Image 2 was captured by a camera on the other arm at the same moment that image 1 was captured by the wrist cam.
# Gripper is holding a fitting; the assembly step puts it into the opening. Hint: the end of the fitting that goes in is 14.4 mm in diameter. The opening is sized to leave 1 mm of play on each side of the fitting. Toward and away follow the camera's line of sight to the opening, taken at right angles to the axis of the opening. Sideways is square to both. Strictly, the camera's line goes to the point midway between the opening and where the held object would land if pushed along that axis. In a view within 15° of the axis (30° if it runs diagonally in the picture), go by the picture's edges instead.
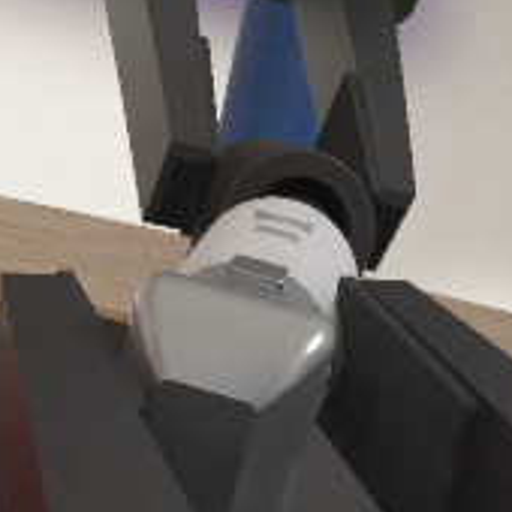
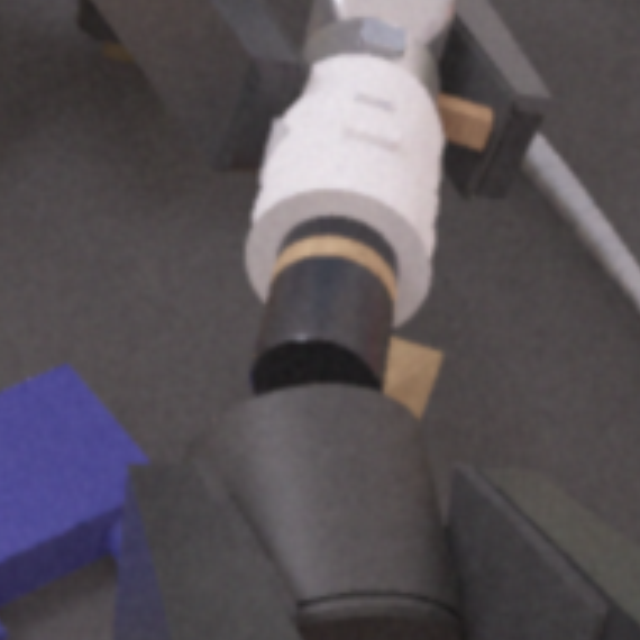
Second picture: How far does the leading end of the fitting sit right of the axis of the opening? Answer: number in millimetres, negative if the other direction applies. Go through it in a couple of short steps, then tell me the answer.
Tip at (315, 387), opening at (302, 453)
Gap along the axis ≈ 9.1 mm
Pushed straight in, it lands at (330, 461)
Its miss has a component of 25.9 px right
Scale that way ≈ 9.79 px/mm
Offset = 25.9 / 9.79 = 2.6 mm
Final answer: +2.6
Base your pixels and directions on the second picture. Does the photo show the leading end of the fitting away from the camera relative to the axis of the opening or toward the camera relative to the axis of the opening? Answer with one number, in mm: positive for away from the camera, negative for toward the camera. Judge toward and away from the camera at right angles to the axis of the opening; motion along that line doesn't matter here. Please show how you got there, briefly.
The second picture: tip at (315, 387), opening at (302, 453)
The first picture: tip at (291, 245), opening at (297, 232)
Let g be the gap along the axis, d the offset away from the second picture's camera, and s the offset to the right in the second picture
s ≈ 2.6 mm
In the second picture it looks 6.5 mm out along the axis: 0.85 g - 0.52 d + 0.01 s = 6.5
In the first picture it looks 2.1 mm across the axis (down is positive): 0.99 d - 0.13 s = 2.1
Solving: g = 9.1 mm, d = 2.5 mm
Final answer: +2.5
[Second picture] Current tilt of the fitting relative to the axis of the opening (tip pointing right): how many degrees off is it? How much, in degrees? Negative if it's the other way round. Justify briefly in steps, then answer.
Tip at (315, 387)
50 mm back along its center line: (359, 129)
If it were straight, that would be at (240, 59)
The difference has a component of 102.0 px right
At about 7.81 px/mm, that's 102.0 / 7.81 = 13.1 mm
Its rear end leans asin(13.1 / 50) = 15° that way, so its tip points left
Final answer: -15
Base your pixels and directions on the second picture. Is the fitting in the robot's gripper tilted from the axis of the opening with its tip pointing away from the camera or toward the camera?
toward
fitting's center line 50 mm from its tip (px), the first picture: (244, 346)
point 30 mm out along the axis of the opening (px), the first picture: (360, 264)
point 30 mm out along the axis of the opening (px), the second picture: (257, 226)
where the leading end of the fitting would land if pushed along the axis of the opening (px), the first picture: (274, 237)
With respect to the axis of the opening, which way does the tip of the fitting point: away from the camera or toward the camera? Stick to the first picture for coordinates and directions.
away
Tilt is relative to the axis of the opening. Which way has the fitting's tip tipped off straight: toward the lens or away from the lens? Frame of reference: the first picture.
Away from the lens, by 17°.
